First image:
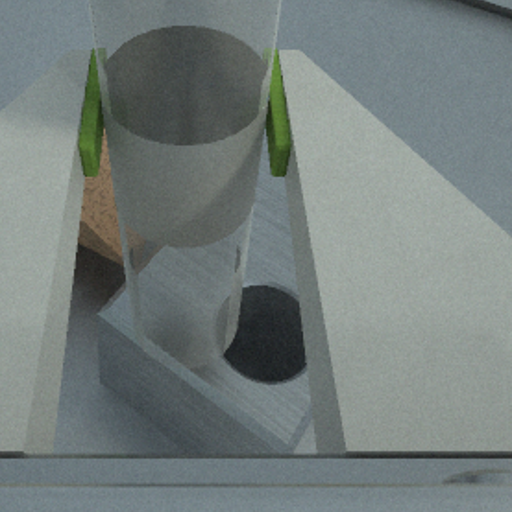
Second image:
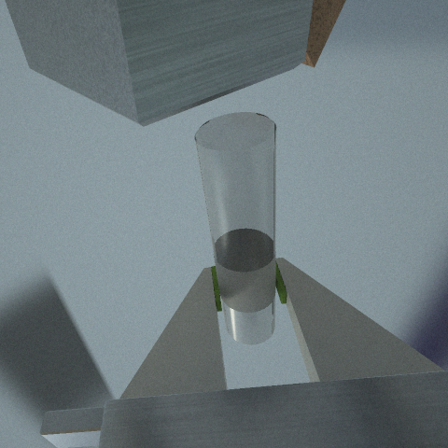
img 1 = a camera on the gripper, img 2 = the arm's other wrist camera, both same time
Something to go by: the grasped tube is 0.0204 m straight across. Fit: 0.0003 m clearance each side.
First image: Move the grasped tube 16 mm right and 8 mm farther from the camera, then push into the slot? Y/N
No. Tilt the grasped tube's rear end 5 deg right, pivoting on its tip. Then make that move, and slide it straight in.
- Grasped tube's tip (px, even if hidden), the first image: (184, 317)
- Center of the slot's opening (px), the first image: (265, 329)
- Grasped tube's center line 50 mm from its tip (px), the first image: (184, 155)
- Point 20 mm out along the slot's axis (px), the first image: (284, 283)
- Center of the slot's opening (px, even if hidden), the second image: (158, 89)
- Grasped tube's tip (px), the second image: (234, 127)
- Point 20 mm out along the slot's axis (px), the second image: (168, 162)
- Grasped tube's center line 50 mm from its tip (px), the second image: (244, 262)
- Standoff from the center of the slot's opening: 10 mm
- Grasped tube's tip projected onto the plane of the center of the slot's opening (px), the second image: (234, 84)
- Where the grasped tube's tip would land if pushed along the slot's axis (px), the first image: (180, 340)
